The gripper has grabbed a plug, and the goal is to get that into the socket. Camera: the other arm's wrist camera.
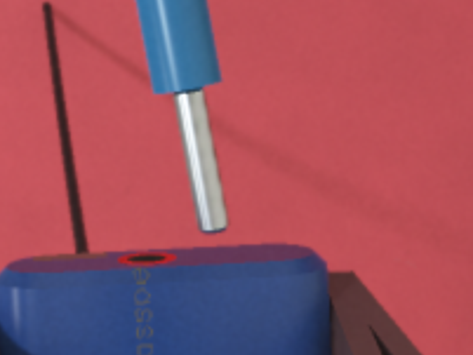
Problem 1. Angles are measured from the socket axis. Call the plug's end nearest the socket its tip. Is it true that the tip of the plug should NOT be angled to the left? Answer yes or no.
no
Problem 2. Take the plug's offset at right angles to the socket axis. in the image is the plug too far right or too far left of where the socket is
too far right
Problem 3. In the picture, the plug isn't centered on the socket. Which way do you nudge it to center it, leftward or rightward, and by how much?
Leftward, 8.5 mm
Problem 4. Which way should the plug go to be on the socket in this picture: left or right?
left
